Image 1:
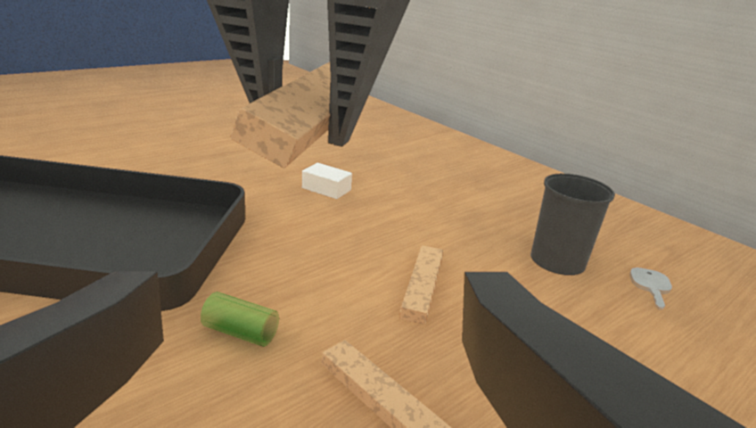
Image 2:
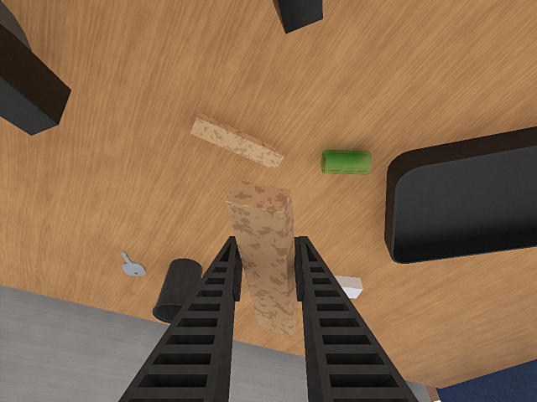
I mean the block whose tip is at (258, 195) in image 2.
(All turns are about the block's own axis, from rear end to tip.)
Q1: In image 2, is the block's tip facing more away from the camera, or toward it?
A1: Toward
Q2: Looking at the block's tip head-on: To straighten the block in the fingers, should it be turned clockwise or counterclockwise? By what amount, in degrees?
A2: Counterclockwise, 21 degrees
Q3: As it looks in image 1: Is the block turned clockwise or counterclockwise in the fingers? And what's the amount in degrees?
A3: Clockwise, 21 degrees
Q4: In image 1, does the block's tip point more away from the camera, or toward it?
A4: Toward
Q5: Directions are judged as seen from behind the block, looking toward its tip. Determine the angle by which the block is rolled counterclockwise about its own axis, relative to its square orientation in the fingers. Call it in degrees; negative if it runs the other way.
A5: 21
